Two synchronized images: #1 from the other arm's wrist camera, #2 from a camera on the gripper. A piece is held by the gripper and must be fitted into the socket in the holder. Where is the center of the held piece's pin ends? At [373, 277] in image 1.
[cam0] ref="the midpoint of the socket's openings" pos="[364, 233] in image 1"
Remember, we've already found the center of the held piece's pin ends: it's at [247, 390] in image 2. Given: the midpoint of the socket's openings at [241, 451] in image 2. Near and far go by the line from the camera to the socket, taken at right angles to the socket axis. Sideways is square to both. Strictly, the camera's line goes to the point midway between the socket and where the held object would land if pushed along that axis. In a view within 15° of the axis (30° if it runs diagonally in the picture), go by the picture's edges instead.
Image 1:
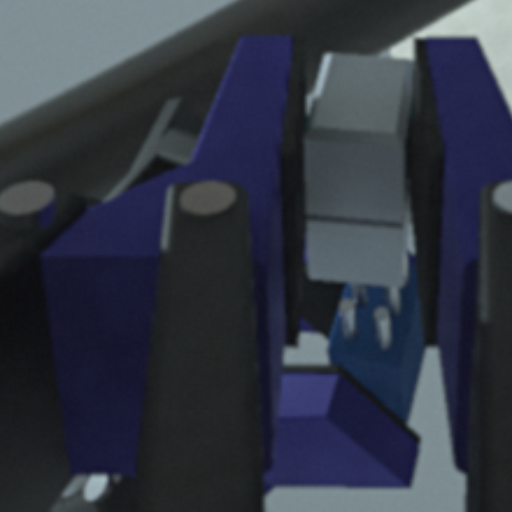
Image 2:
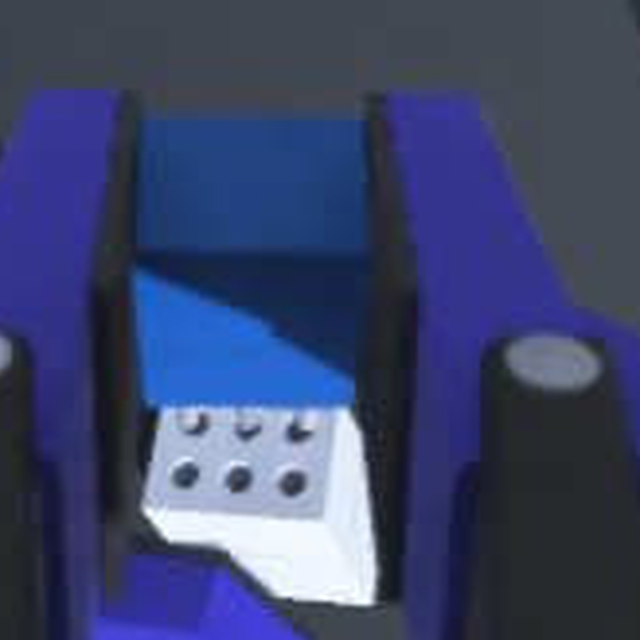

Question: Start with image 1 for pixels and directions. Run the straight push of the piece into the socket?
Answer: No. Tilt the piece's back end 3 deg to the left and 15 deg toward the viewer, pivoting on its tip. Twist it 9 deg clockwise, as seen from its back end. Move the piece 1.2 mm to the left and 3.4 mm toward the viewer. Then slide it straight in.
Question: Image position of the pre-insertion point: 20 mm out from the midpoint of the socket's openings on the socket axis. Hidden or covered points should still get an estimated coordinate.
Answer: [366, 334]
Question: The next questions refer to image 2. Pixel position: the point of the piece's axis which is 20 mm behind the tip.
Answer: [250, 282]
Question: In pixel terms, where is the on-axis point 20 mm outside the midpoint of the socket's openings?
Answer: [181, 356]
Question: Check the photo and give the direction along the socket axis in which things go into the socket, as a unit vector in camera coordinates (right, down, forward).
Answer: [0.26, 0.61, 0.75]
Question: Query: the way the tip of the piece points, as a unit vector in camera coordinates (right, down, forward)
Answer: [0.00, 0.61, 0.79]
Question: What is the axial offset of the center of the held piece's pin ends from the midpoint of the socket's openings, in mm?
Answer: 12.1
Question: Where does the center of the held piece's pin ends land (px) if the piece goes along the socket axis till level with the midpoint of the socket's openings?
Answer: [279, 446]
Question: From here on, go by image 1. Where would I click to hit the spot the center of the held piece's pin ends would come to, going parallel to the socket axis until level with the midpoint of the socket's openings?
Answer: [372, 215]
